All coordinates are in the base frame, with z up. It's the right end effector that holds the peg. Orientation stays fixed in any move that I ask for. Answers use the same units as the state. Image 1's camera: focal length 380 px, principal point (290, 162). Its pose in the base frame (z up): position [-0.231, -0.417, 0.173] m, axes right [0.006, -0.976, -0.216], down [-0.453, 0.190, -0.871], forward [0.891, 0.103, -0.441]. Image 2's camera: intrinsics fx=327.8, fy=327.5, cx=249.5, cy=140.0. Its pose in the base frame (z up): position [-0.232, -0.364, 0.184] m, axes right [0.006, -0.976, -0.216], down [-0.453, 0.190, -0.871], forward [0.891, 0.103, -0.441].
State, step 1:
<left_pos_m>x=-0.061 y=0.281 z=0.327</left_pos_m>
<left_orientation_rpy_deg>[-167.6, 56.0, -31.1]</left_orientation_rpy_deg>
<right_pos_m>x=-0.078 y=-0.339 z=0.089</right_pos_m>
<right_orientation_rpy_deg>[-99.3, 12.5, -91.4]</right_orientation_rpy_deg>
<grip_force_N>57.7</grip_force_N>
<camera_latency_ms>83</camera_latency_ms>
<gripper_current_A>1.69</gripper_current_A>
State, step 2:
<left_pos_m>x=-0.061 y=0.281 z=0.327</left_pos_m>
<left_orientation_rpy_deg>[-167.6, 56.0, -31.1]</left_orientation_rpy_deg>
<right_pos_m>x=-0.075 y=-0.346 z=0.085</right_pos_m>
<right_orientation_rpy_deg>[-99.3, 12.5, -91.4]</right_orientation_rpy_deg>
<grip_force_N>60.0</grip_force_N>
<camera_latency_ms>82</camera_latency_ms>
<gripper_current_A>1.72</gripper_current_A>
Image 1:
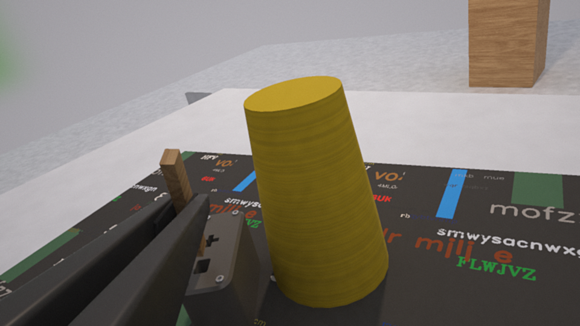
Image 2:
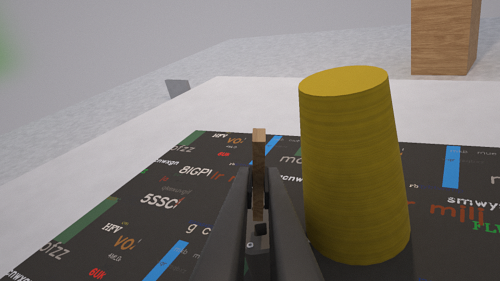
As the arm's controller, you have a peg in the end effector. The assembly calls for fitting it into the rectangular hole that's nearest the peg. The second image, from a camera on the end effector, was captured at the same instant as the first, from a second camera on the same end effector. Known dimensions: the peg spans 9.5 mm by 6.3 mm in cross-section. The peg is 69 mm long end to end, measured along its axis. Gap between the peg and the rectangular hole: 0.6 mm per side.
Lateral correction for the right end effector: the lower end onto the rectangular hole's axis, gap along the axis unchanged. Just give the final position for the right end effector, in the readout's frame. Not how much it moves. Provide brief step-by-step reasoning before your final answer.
Now at x=-0.075 y=-0.346 z=0.085
Move by x=-0.004 y=0.000 z=0.000
x: -0.075 - 0.004 = -0.079
y: -0.346 + 0.000 = -0.346
z: 0.085 + 0.000 = 0.085
Answer: x=-0.079 y=-0.346 z=0.085

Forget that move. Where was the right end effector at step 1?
x=-0.078 y=-0.339 z=0.089
